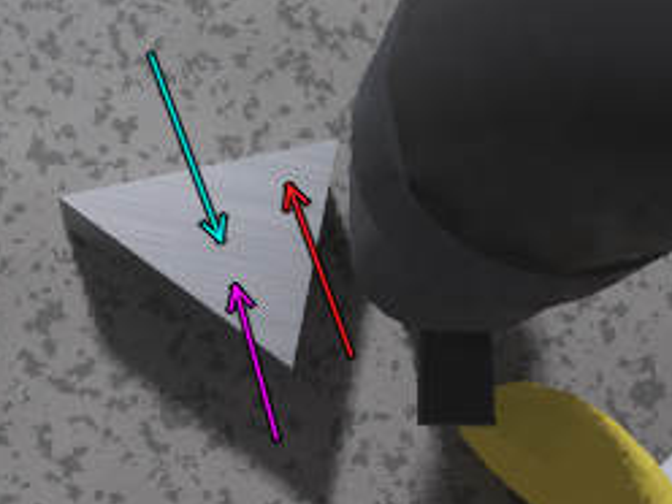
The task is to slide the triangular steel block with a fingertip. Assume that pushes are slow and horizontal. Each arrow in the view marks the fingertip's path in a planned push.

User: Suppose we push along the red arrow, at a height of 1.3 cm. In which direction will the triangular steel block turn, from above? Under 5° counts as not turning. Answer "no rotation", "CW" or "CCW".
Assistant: CCW

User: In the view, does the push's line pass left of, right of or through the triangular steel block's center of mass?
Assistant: Right of it

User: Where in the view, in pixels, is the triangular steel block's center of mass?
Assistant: (225, 245)
